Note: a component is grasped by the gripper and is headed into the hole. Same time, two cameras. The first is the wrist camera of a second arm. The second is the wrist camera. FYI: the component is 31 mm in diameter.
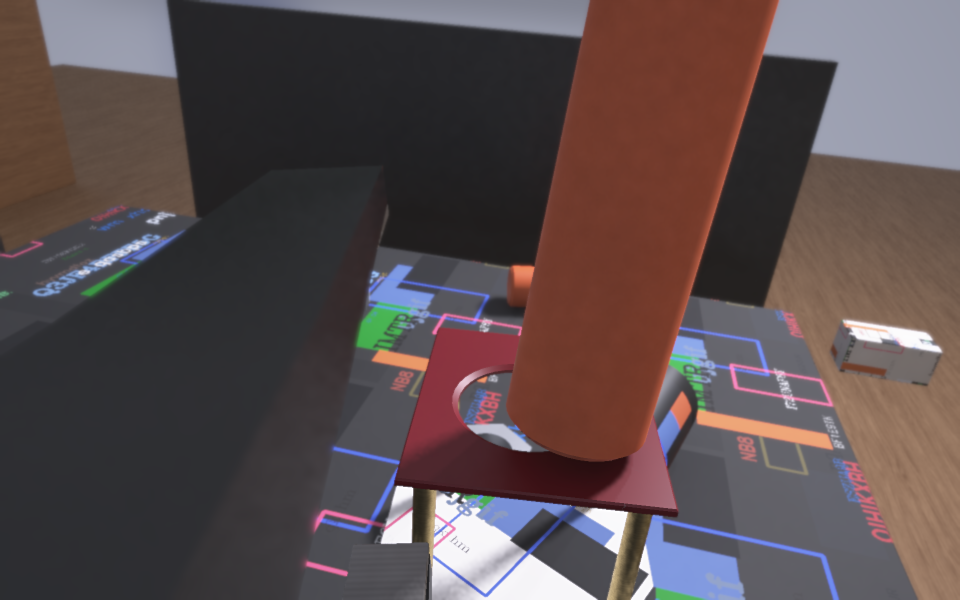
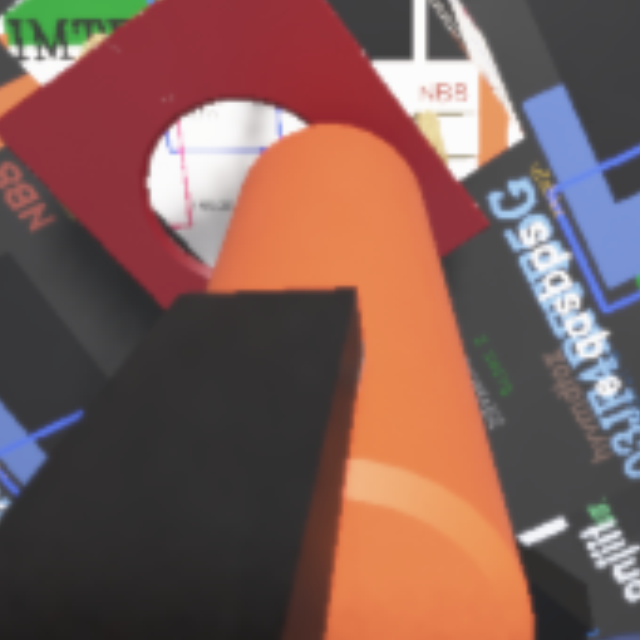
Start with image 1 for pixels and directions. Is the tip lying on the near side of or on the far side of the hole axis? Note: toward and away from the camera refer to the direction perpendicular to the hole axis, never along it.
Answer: Near side
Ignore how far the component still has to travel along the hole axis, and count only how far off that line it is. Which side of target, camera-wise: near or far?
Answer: Near.
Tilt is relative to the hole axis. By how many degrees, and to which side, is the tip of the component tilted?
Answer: 4° to the left
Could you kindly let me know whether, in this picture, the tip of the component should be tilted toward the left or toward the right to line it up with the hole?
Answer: The tip should be tilted toward the right.
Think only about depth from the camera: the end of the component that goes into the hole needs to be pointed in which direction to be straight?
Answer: Away from the camera
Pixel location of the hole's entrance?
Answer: (525, 403)
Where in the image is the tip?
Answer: (573, 424)
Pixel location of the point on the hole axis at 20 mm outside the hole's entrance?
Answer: (534, 330)
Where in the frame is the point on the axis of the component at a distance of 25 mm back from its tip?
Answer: (599, 321)
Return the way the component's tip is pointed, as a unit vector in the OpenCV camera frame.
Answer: [-0.16, 0.92, 0.36]
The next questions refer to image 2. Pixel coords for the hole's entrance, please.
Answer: (245, 194)
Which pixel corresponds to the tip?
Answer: (331, 213)
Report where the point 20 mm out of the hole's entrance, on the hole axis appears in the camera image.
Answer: (235, 244)
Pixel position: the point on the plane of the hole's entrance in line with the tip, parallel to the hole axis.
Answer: (332, 205)
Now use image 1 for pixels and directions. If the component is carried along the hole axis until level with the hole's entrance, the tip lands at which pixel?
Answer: (571, 436)
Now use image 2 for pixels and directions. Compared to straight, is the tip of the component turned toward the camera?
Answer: No
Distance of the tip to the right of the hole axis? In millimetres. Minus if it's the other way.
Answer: 14.7
